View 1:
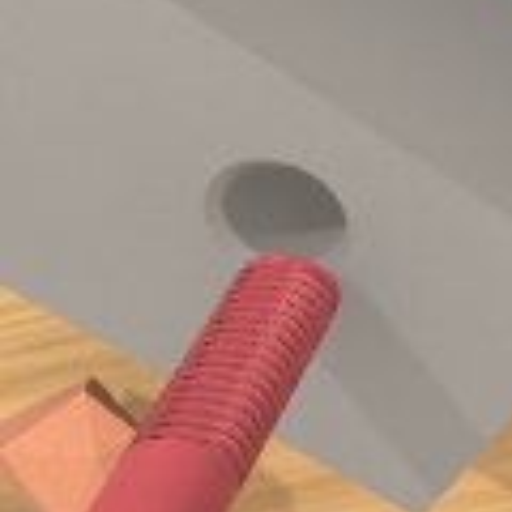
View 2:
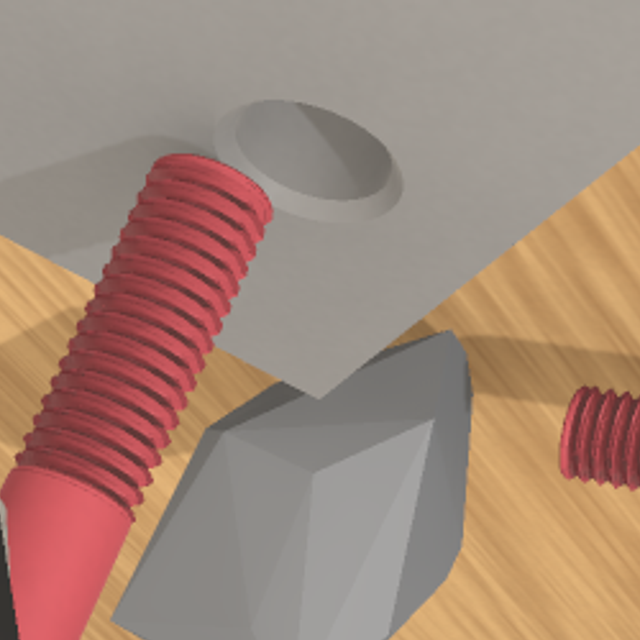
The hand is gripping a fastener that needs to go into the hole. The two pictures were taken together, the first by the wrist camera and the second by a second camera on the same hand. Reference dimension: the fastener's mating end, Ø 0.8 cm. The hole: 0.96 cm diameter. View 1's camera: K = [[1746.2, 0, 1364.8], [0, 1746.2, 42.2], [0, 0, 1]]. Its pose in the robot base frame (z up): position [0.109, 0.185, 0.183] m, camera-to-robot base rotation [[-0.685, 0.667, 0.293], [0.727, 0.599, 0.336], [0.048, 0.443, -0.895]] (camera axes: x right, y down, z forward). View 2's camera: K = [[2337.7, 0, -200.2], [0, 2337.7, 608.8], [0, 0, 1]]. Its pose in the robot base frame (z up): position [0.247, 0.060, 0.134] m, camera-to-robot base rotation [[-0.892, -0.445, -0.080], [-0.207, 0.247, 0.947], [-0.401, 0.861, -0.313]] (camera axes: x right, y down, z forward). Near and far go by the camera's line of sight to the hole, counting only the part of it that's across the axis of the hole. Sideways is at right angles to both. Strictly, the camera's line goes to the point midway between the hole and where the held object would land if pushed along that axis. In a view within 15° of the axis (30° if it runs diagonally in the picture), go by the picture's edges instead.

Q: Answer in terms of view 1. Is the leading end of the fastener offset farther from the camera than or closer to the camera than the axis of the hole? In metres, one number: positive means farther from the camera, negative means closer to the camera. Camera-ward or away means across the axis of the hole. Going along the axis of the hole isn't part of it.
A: +0.004
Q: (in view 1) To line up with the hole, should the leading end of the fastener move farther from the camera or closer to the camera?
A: closer
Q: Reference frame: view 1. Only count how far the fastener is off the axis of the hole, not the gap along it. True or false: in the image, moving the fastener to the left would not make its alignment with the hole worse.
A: True
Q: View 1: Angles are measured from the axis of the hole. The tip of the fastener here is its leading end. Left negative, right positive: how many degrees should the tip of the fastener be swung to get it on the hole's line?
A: 8°
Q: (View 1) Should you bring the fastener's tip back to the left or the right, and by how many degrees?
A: The right, 8°
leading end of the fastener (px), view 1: (289, 289)
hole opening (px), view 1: (278, 220)
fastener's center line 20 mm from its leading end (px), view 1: (186, 465)
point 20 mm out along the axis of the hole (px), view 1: (135, 370)
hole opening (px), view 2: (307, 163)
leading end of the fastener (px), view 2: (213, 187)
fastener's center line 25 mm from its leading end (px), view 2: (43, 556)
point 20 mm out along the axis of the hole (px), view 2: (187, 450)
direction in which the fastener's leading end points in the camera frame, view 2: [0.43, -0.89, 0.18]
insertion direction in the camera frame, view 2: [0.40, -0.86, 0.31]
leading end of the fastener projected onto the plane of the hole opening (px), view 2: (224, 163)
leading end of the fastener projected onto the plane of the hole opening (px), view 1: (300, 277)
